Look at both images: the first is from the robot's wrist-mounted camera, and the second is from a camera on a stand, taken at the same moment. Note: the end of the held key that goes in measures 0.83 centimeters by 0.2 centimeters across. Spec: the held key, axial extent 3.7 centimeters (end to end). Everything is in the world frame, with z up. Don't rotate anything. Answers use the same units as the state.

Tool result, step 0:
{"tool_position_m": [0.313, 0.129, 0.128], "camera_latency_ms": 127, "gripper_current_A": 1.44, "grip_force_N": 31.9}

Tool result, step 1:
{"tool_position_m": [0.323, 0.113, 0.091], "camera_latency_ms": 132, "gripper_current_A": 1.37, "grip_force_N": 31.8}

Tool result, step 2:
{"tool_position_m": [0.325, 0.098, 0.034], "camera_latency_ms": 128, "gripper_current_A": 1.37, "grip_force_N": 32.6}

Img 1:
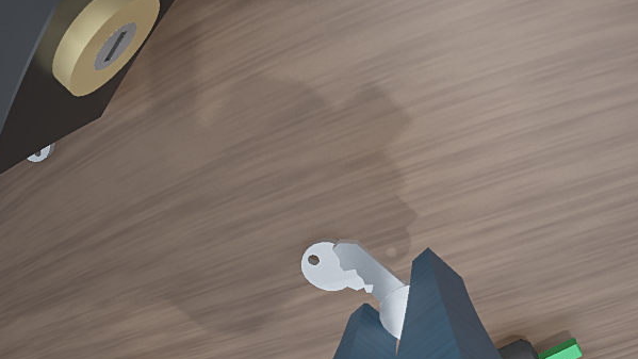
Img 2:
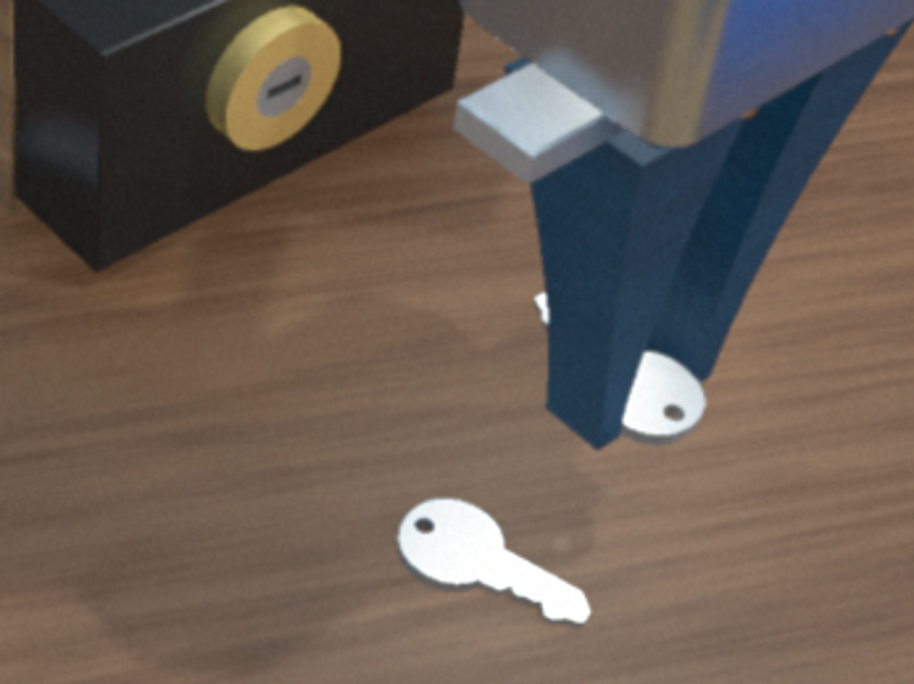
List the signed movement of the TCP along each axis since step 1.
[0.002, -0.015, -0.057]
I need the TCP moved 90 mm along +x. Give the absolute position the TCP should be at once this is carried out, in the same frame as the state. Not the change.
[0.415, 0.098, 0.034]
